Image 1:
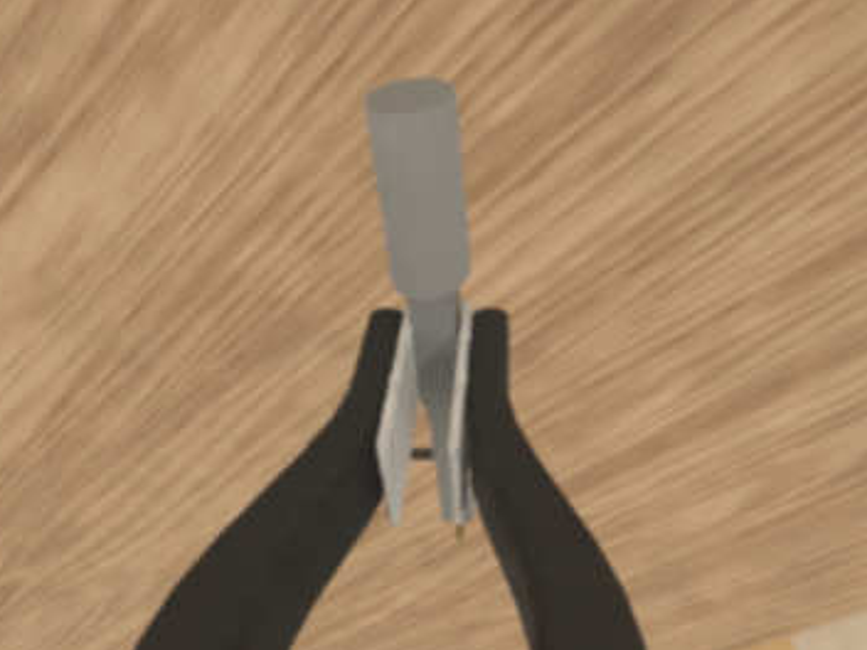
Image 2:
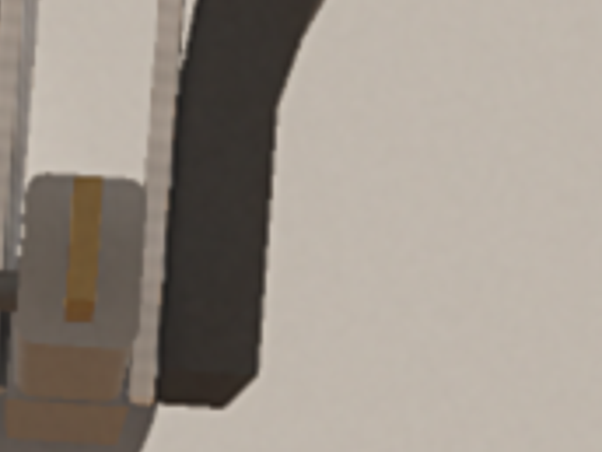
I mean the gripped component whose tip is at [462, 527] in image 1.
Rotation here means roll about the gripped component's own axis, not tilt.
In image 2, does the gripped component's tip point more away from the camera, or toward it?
Toward
